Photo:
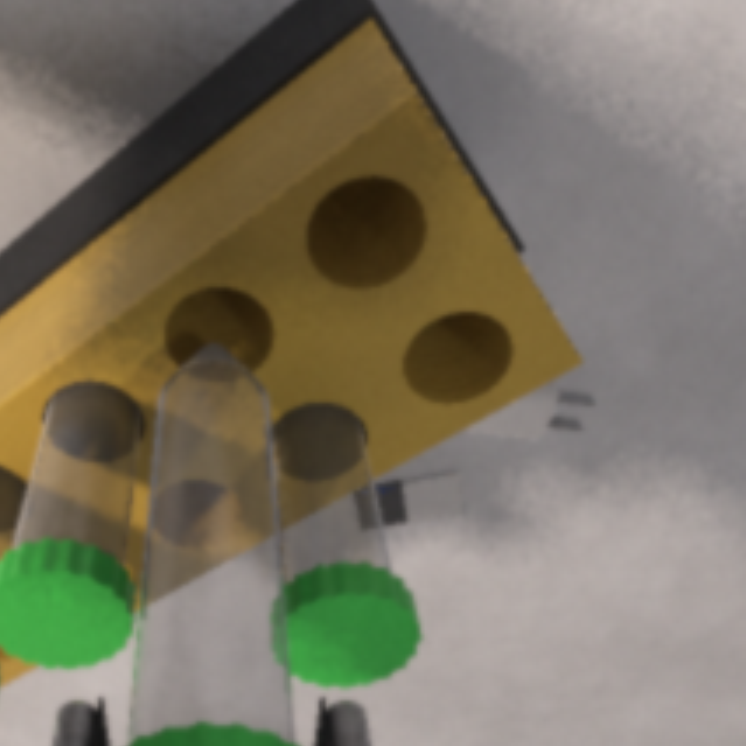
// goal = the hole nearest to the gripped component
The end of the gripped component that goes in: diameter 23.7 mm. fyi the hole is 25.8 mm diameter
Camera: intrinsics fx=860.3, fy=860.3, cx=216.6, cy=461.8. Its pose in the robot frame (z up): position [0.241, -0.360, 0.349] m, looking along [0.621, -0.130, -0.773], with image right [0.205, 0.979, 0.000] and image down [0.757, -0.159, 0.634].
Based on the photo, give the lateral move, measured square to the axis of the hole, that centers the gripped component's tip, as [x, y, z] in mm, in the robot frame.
[-2.3, 1.7, 0.0]
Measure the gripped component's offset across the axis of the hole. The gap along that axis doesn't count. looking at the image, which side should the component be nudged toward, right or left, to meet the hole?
right
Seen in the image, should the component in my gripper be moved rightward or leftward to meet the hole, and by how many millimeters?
Rightward, 1 mm
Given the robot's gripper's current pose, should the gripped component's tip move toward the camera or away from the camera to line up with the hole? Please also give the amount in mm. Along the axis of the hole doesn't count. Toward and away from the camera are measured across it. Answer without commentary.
3 mm toward
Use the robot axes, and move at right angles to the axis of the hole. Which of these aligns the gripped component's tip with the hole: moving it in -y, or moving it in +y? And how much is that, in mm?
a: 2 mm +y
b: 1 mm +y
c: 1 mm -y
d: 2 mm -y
a
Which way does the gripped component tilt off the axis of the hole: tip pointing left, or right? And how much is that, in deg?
0°
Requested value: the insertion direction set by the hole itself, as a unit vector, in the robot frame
[0.00, 0.00, -1.00]
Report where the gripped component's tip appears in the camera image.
(213, 354)
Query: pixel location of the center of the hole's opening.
(219, 336)
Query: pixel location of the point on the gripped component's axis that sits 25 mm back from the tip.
(213, 418)
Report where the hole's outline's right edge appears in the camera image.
(274, 336)
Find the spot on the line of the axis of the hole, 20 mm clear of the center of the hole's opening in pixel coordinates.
(219, 385)
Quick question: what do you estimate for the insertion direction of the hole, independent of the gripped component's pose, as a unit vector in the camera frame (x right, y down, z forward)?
[0.00, -0.63, 0.77]
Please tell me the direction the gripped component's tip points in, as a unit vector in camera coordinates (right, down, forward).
[0.00, -0.63, 0.77]
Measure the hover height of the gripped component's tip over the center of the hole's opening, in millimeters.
4
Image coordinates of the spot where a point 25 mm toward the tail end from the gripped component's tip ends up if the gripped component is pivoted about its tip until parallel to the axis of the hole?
(213, 418)
